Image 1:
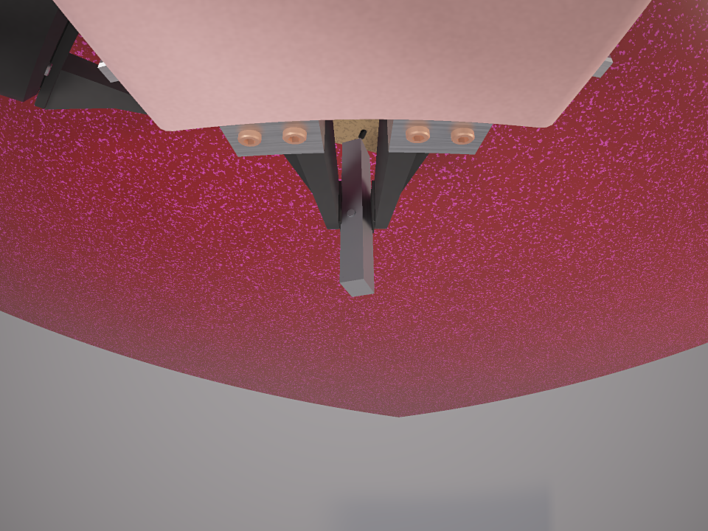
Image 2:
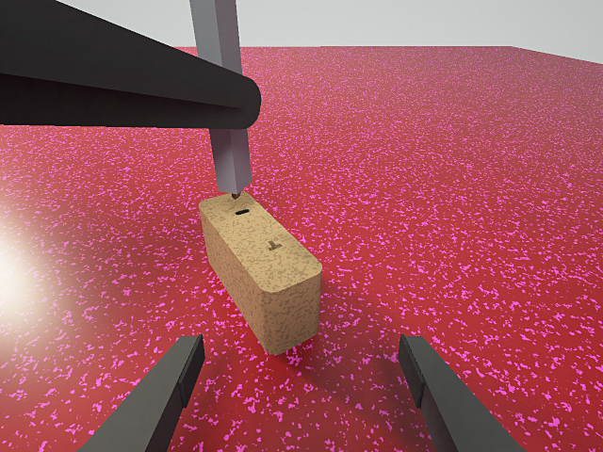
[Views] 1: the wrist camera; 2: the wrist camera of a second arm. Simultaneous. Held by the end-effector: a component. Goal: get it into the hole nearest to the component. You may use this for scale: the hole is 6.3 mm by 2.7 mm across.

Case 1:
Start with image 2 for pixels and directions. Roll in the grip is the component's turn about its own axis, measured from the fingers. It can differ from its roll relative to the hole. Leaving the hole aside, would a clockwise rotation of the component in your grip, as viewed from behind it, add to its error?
No
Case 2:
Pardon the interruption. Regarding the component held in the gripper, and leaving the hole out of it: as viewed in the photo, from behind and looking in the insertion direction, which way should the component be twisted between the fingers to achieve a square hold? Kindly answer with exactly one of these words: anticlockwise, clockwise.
clockwise
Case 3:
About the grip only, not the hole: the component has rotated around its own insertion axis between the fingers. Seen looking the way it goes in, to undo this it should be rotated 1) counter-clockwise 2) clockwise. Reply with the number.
2
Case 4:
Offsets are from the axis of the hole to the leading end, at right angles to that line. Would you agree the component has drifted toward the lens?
Yes
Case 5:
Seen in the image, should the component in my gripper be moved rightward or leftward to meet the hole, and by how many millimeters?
Rightward, 1.7 mm
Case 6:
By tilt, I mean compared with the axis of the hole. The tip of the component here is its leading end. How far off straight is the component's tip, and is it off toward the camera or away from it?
2°, toward the camera
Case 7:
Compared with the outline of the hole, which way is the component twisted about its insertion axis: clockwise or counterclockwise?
It's twisted counterclockwise.
